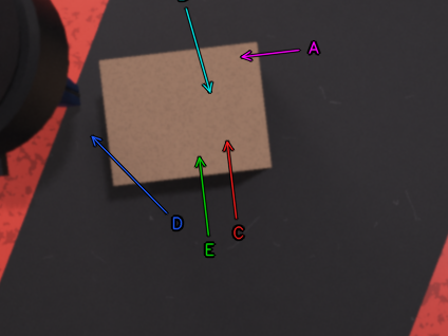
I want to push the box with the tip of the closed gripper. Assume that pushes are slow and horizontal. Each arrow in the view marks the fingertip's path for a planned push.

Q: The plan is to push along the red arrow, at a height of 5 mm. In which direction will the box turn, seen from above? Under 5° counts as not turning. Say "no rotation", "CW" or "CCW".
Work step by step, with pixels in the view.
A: The push goes from (236, 218) to (227, 141).
In the view, it goes mostly up.
The center of mass is at (194, 119). Projected to the push's height, it's at (201, 124).
The push's line passes right of the center of mass.
Pushing up, right of the center of mass, turns it counterclockwise.
Answer: CCW
